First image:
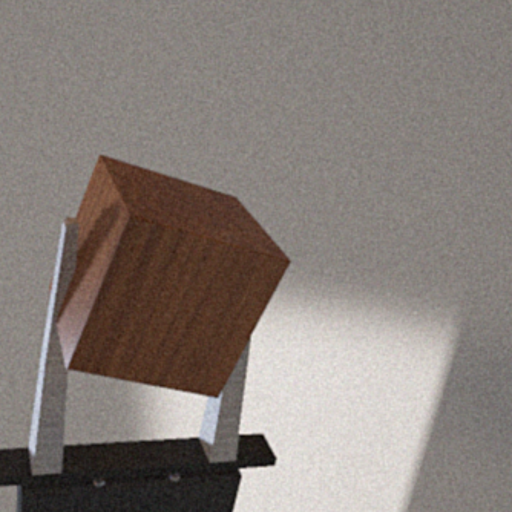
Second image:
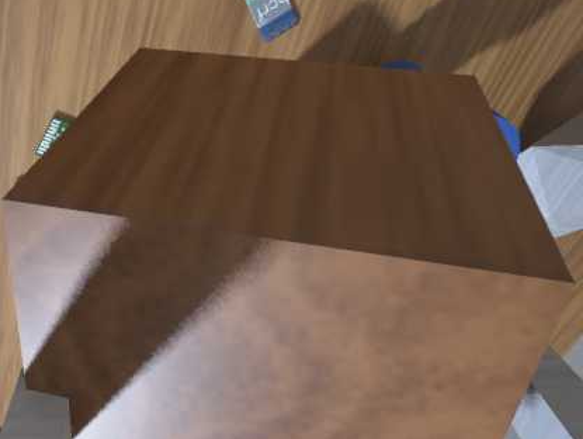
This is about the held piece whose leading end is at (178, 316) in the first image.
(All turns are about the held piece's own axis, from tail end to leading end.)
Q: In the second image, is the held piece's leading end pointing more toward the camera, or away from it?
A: toward
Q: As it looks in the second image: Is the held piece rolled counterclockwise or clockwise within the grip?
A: clockwise
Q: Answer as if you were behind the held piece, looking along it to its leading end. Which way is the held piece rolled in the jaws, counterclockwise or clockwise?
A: counterclockwise
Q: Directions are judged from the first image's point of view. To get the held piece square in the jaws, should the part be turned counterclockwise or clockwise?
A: counterclockwise
